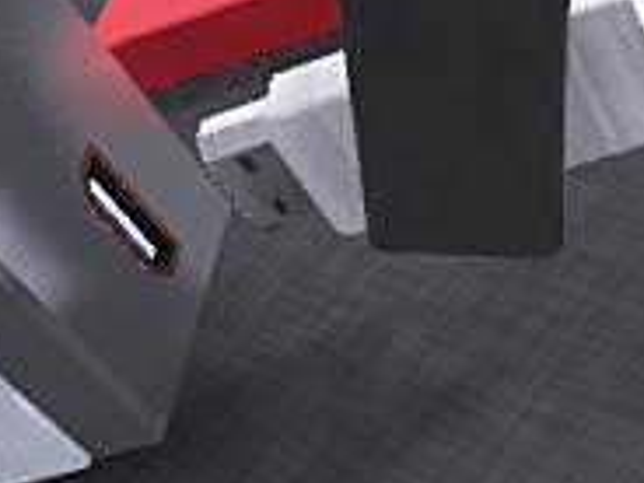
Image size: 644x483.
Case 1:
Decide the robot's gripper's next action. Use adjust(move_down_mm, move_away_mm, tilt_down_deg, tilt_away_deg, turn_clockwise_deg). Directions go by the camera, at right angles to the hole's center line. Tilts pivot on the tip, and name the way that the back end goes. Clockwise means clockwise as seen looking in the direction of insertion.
adjust(0.0, 0.0, 0, 0, 0)
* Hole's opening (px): (129,218)
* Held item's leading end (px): (234,183)
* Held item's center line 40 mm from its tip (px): (584,67)
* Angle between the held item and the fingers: 66.3°
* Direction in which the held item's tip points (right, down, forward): [-0.92, 0.23, 0.33]
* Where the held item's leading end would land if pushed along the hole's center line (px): (129,218)
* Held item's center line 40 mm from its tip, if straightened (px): (584,67)
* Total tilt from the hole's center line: 0.0°
